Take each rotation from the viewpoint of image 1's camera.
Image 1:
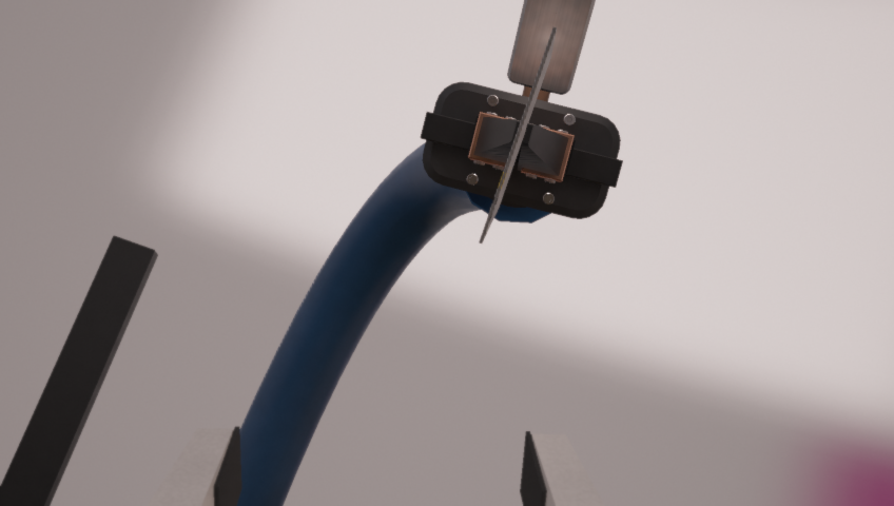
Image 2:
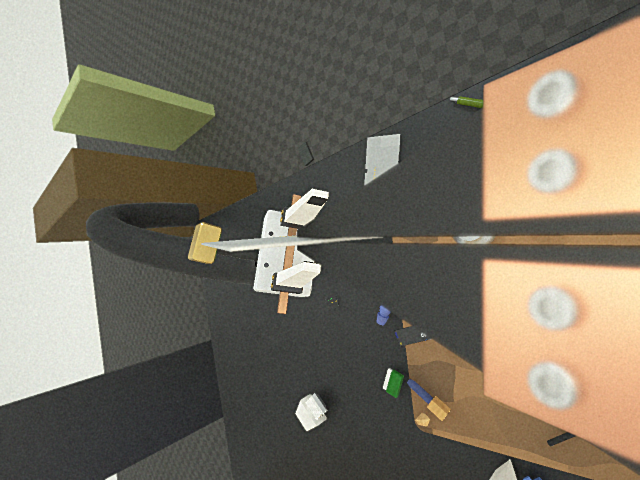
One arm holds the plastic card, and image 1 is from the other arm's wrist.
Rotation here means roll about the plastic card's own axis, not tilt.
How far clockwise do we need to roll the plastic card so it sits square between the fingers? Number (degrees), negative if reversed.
-4.6
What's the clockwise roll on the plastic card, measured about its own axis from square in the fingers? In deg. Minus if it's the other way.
4.6
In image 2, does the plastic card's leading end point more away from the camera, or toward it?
away
